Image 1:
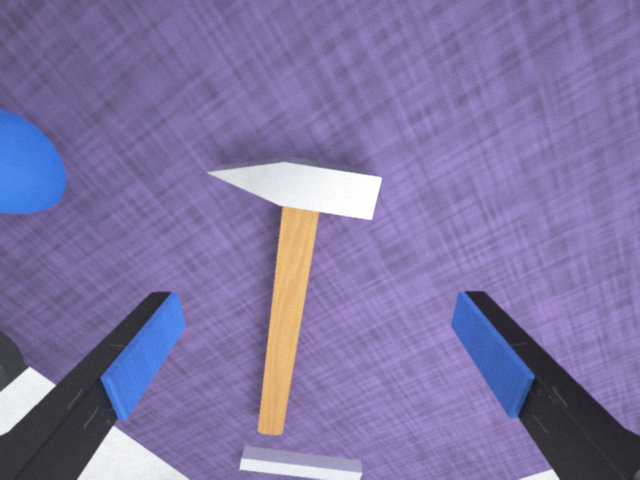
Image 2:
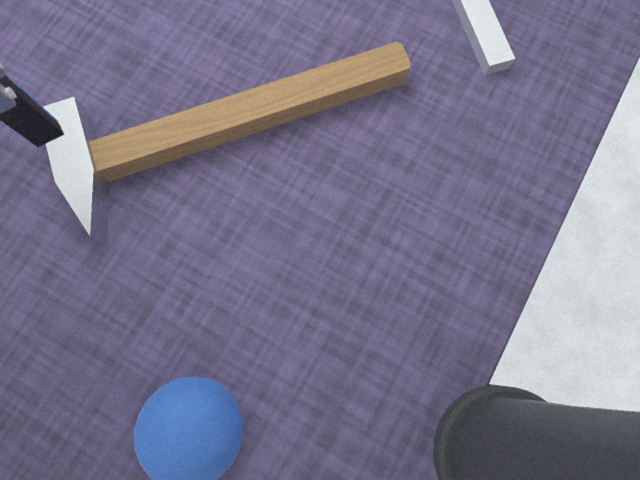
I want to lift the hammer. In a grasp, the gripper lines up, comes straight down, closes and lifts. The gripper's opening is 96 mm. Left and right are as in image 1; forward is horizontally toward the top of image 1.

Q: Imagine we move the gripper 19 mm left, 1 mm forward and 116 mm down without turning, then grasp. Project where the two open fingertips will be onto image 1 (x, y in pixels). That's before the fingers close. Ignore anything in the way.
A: (227, 208) and (358, 208)

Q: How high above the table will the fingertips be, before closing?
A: 8 mm

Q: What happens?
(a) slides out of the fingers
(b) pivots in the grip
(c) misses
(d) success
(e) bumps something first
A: e

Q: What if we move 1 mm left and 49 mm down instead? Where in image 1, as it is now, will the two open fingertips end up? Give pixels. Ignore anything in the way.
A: (223, 249) and (410, 249)

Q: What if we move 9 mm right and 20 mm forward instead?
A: (198, 258) and (494, 258)
